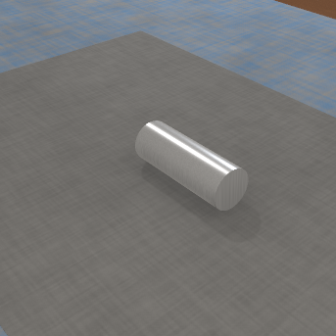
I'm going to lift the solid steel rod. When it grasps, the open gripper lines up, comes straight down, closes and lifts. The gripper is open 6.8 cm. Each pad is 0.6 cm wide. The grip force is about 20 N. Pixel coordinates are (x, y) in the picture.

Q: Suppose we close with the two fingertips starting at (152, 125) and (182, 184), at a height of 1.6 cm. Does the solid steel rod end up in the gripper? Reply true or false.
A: false
